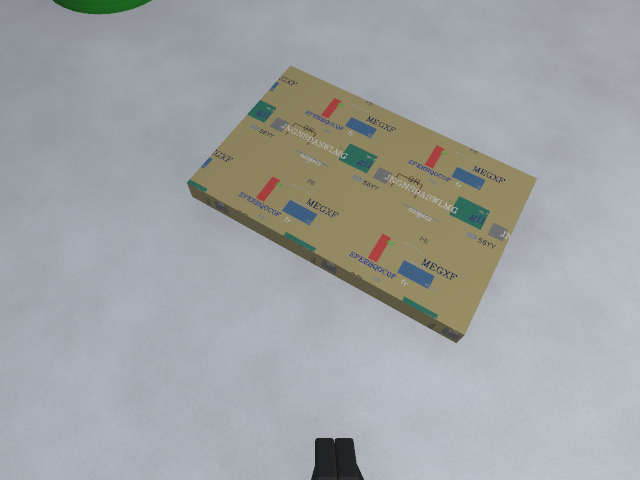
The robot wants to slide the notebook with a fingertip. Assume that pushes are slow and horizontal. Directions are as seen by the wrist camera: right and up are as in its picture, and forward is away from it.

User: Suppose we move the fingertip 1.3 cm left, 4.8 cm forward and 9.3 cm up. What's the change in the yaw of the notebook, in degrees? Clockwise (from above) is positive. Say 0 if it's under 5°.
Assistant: 23

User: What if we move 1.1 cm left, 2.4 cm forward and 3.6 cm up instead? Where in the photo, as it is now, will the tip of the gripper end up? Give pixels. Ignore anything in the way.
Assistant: [304, 325]
